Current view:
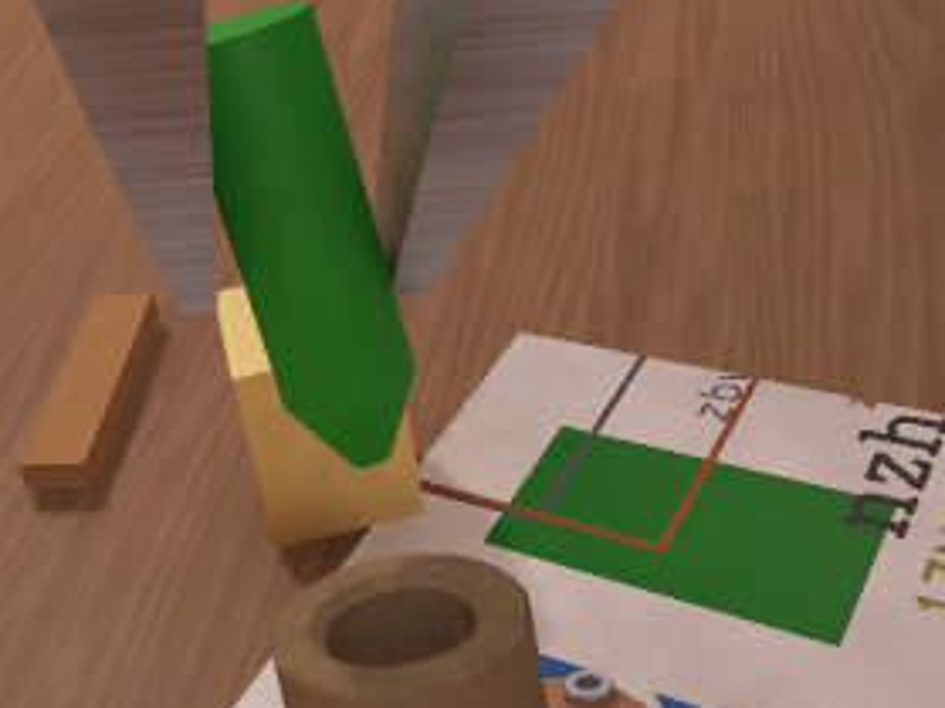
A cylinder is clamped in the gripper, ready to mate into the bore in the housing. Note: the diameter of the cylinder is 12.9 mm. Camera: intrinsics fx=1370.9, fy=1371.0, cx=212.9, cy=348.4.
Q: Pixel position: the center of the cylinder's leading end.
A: [370, 455]
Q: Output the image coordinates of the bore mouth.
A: [397, 616]
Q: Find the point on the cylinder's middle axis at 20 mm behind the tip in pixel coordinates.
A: [311, 263]
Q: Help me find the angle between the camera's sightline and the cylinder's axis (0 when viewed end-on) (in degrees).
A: 64.4
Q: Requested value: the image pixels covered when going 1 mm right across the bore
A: 11.5
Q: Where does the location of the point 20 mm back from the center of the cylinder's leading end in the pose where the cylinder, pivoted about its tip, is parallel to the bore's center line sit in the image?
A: [330, 256]
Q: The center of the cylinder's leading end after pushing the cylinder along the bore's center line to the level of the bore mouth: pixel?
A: [388, 541]
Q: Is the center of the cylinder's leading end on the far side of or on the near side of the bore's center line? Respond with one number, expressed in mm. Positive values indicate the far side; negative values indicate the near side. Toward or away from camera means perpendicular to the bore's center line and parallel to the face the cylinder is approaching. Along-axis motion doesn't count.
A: 14
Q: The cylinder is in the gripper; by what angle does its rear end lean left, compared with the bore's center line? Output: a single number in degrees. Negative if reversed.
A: 5.2
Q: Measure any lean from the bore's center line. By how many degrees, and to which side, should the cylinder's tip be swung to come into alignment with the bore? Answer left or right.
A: 5.2 degrees, left
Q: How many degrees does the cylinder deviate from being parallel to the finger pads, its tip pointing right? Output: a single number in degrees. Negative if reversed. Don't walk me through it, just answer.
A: 13.7
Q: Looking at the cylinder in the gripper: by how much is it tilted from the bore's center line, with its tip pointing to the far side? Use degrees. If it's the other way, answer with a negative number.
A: 2.0
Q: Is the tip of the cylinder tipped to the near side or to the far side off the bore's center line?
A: far side
